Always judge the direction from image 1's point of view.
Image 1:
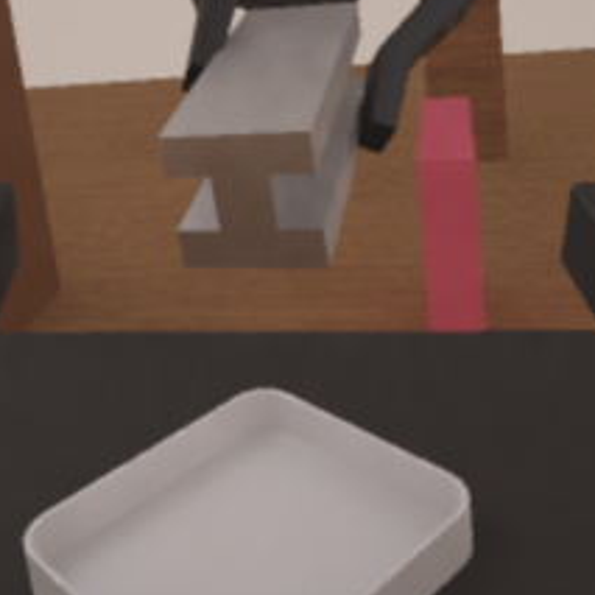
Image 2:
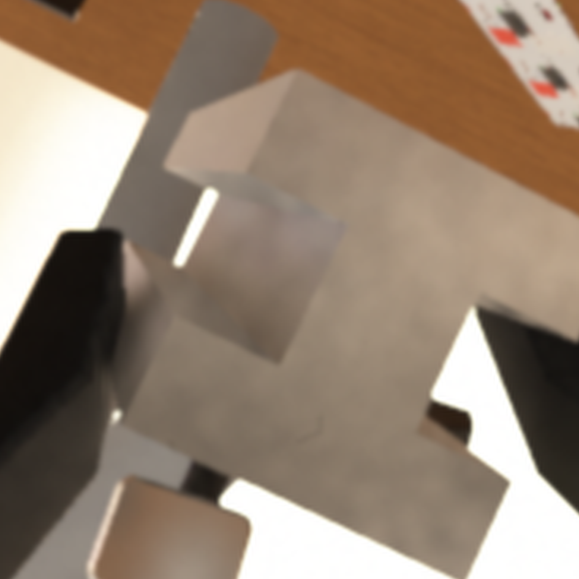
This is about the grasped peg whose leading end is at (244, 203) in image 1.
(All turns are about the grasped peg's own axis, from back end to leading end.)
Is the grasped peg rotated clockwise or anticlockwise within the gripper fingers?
Anticlockwise
